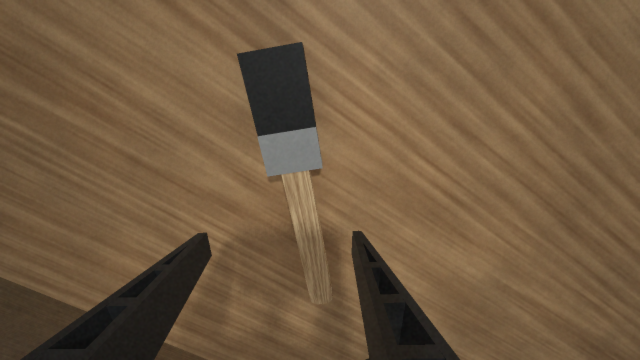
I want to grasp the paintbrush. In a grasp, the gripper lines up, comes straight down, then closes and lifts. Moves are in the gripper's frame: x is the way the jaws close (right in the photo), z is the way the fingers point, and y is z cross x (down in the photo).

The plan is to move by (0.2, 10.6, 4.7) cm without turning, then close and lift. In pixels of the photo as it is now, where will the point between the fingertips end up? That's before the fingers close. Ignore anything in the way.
(300, 312)

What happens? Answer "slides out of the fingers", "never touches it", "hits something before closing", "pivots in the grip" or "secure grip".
never touches it

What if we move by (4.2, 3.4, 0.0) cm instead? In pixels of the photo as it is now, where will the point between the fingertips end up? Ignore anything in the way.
(358, 292)

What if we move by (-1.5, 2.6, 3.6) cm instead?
(269, 243)
